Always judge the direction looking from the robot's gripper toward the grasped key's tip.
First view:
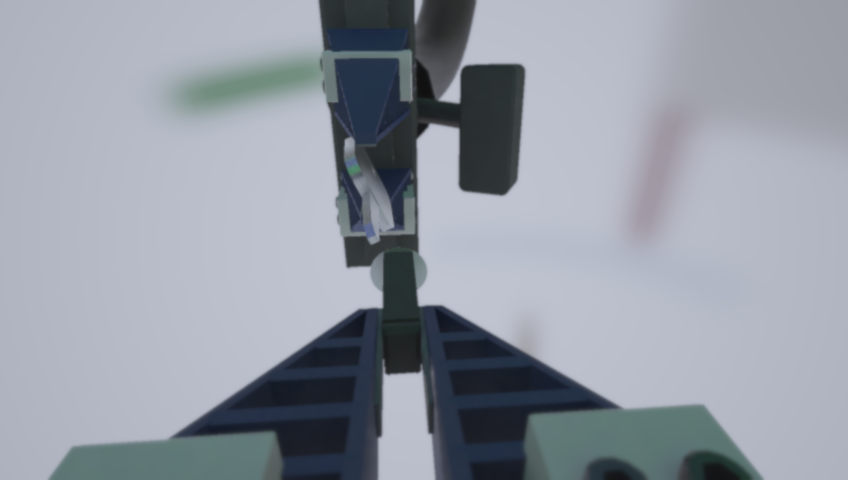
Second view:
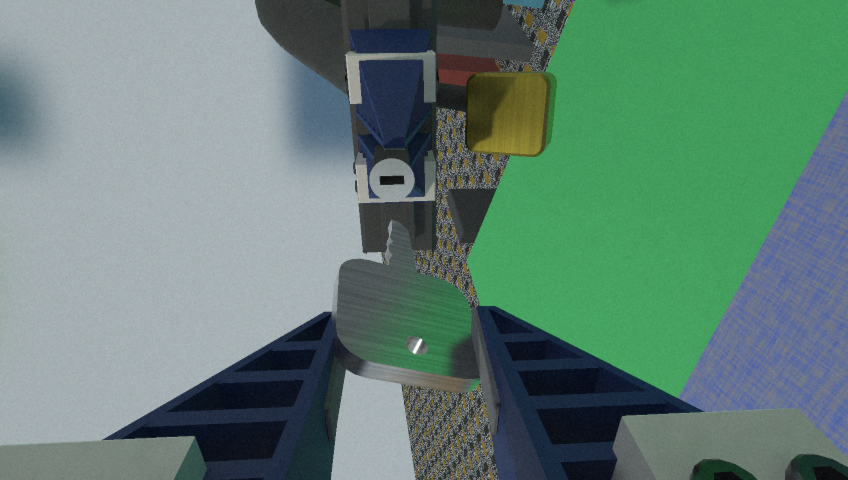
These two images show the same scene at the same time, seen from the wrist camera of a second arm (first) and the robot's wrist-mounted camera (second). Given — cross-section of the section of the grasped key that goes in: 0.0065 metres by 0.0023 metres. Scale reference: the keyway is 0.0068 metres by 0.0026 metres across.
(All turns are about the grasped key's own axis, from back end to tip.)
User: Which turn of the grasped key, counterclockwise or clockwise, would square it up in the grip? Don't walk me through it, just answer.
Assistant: counterclockwise
